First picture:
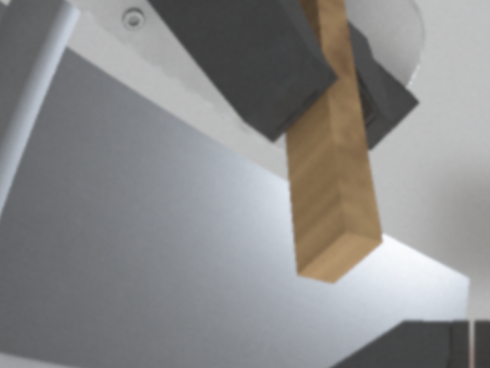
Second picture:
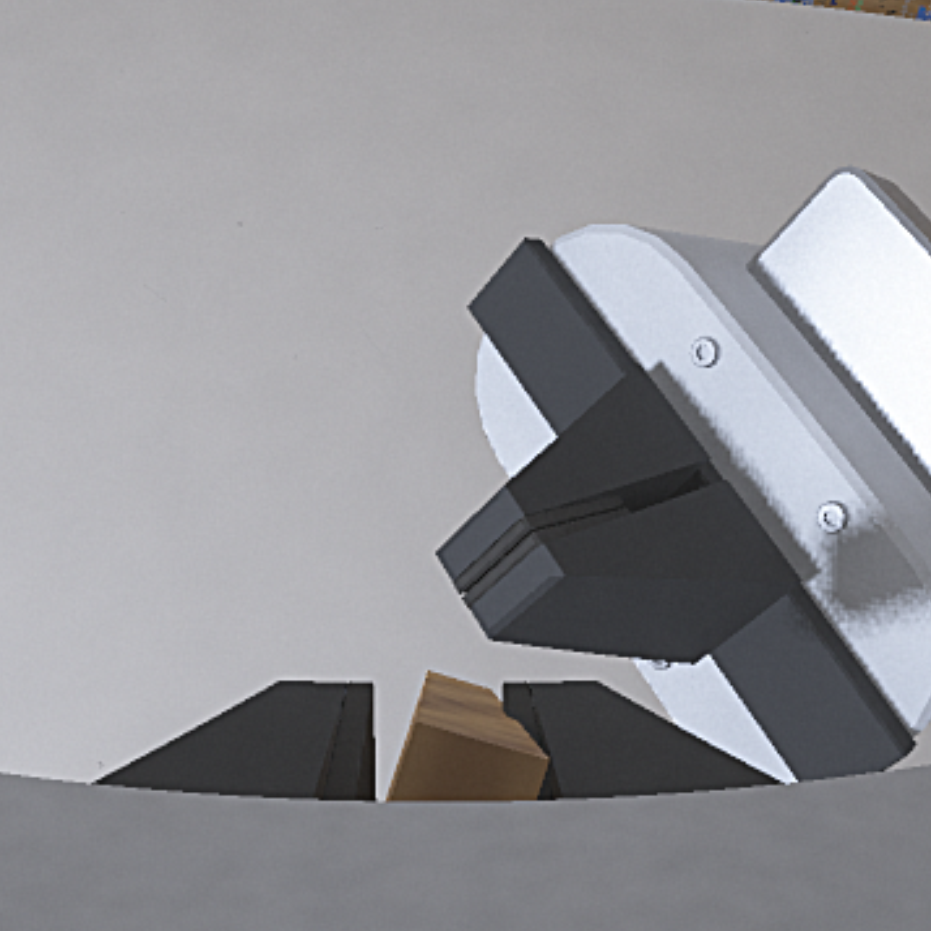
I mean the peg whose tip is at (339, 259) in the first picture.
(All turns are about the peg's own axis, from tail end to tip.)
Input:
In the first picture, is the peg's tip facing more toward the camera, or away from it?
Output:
toward
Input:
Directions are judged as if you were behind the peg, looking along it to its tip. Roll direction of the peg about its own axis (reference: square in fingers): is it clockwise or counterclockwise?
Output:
clockwise
